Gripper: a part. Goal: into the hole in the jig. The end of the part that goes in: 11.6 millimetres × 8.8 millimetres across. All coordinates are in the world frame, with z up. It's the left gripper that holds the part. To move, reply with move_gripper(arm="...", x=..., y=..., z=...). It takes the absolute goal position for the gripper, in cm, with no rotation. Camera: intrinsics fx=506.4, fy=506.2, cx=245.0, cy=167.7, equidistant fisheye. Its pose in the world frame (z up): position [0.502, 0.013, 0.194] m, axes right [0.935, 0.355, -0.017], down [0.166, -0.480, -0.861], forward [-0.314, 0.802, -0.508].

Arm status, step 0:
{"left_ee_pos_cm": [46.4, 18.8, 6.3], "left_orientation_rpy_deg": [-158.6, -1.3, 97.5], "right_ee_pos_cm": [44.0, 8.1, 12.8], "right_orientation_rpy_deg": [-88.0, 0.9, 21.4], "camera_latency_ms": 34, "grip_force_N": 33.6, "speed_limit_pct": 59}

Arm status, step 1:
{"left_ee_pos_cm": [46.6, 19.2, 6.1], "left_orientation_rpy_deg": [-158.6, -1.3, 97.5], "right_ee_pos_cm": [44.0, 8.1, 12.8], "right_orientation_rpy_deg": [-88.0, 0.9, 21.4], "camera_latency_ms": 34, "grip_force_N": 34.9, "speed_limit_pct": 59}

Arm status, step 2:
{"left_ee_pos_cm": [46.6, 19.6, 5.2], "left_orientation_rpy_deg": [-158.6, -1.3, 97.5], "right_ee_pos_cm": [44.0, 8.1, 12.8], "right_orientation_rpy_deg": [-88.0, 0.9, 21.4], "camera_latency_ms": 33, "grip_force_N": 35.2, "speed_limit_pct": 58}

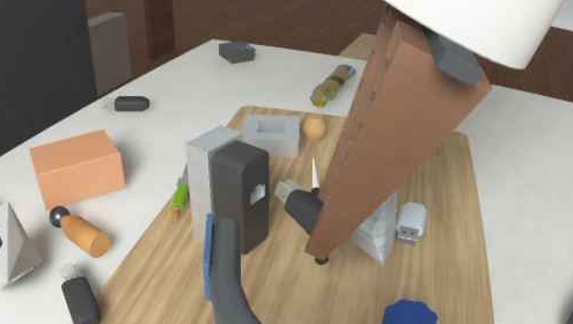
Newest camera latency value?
33 ms
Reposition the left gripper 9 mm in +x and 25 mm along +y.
move_gripper(arm="left", x=47.5, y=22.1, z=5.2)
